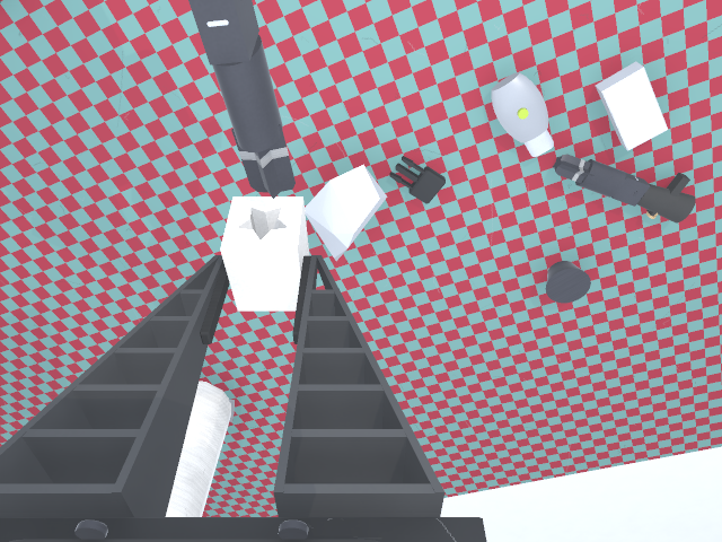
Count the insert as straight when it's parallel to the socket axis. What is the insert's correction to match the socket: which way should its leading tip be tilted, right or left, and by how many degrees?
Left, 6 degrees
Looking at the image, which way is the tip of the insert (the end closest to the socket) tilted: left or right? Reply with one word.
right
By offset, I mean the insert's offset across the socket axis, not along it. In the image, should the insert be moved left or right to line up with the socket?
Left
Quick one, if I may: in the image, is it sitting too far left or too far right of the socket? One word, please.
right
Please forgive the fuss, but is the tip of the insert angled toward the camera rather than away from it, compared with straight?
Yes
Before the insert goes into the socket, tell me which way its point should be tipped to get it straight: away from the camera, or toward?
Away
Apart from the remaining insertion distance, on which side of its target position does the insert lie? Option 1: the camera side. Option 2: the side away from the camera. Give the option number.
2
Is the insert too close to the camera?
No.
